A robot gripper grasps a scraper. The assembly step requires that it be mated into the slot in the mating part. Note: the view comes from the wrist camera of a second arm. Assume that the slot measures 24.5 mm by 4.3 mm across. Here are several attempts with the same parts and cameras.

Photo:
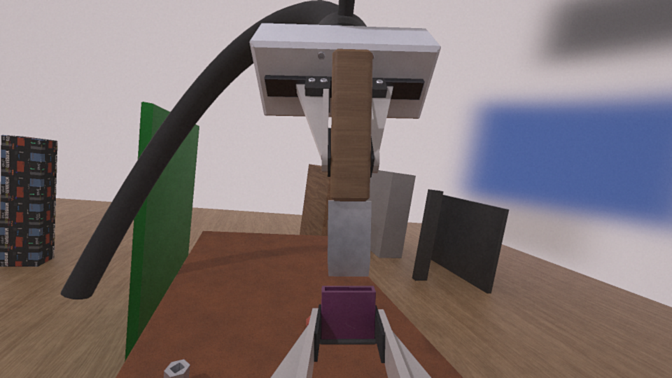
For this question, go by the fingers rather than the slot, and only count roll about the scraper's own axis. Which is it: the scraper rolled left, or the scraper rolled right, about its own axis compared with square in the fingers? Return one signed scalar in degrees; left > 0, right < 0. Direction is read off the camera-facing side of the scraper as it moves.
0

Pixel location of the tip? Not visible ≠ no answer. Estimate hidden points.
(348, 276)

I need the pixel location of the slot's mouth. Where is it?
(348, 289)

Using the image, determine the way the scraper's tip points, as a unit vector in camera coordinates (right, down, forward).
[-0.01, 1.00, 0.06]

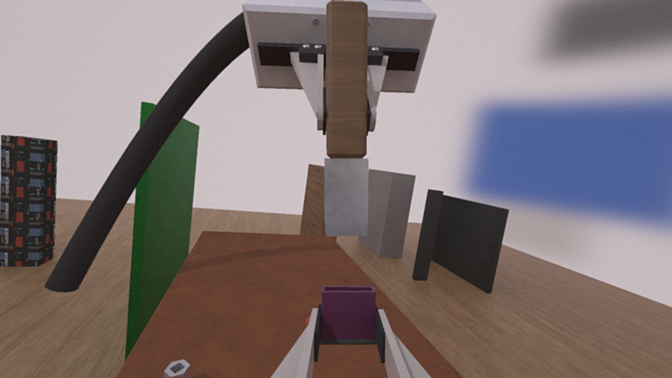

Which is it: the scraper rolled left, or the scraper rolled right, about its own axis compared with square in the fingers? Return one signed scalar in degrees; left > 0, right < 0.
0

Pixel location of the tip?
(346, 235)

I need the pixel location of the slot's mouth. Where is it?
(348, 289)

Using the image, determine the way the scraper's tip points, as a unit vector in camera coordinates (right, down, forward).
[0.00, 1.00, 0.06]

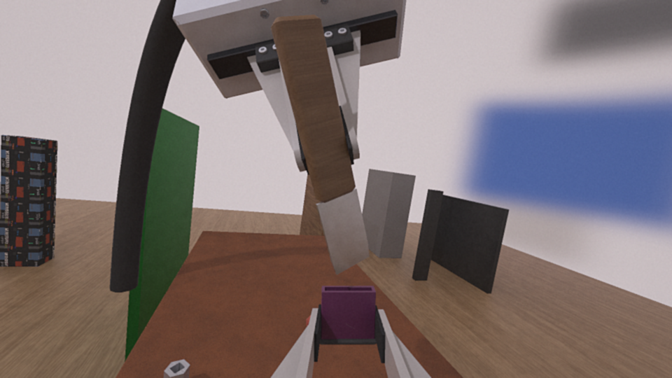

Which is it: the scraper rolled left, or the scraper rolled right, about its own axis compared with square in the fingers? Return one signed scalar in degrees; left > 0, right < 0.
-27

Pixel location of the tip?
(353, 265)

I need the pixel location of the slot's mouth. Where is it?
(348, 289)

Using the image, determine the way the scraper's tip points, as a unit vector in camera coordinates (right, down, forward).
[0.22, 0.93, 0.31]
